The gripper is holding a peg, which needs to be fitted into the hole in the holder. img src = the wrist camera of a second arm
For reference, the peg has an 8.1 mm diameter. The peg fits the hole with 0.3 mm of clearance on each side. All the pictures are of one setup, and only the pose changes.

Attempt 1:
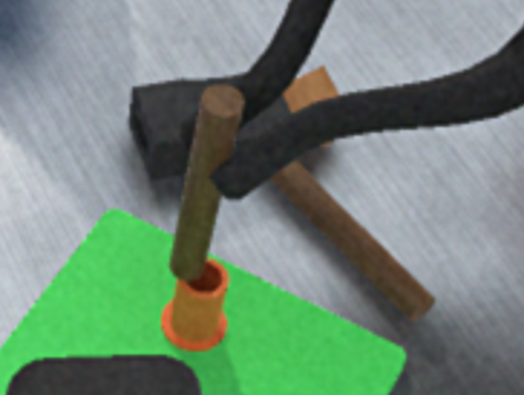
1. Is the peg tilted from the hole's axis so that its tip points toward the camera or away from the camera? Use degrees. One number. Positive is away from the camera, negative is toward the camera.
1

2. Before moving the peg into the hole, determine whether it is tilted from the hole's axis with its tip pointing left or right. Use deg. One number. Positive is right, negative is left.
-1

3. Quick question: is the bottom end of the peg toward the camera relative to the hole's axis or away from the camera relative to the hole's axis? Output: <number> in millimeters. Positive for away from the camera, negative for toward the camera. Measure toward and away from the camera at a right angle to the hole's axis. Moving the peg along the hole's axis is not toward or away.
1.1
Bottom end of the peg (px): [186, 266]

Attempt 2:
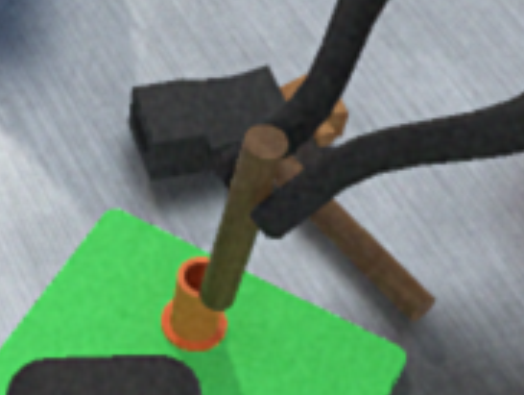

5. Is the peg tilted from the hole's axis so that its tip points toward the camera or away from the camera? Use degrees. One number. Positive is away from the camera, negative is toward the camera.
3

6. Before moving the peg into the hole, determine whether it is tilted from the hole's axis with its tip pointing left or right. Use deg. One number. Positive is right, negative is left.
-3

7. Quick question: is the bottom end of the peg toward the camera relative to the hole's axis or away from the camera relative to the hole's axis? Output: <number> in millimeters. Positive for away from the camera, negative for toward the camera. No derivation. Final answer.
-4.9
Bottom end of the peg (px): [217, 295]

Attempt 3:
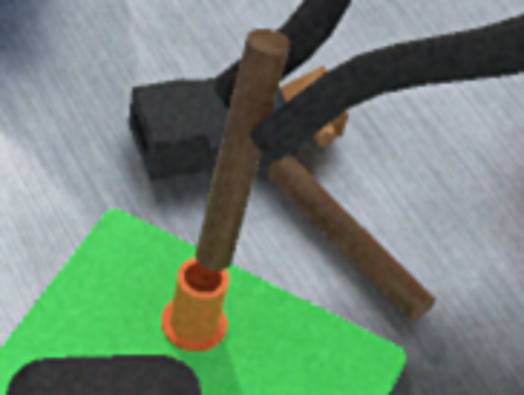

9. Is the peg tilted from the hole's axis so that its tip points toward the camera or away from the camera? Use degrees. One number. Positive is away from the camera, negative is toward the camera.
-11

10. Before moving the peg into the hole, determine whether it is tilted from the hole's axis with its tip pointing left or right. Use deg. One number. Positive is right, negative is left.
-2

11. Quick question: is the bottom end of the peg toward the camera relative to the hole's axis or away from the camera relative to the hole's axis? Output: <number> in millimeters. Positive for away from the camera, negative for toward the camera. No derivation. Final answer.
-5.3
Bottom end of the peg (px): [213, 257]

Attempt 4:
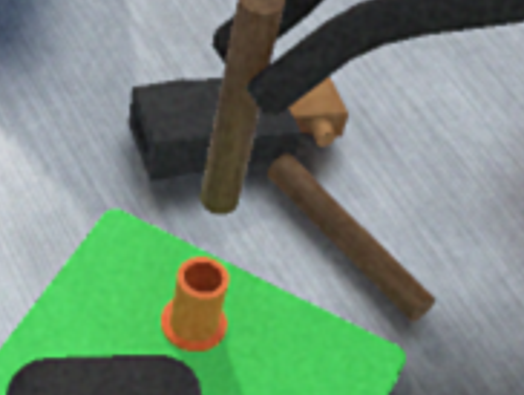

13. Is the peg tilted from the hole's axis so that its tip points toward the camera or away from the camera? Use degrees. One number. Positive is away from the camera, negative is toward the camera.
0

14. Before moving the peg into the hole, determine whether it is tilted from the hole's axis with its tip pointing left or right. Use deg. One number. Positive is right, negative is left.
0

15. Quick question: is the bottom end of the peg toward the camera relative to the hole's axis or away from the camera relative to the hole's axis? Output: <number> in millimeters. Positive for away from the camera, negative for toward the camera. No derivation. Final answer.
0.0
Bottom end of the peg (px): [219, 199]

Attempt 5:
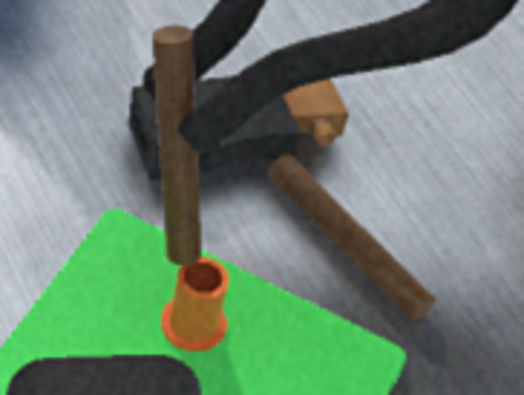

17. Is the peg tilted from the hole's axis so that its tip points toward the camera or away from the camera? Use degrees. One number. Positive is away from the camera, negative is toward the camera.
-15

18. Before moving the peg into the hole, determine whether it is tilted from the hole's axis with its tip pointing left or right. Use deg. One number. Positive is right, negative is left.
11

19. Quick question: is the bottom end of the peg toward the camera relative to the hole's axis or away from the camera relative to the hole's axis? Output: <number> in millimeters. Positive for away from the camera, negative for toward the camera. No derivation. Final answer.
3.5
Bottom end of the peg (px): [184, 254]
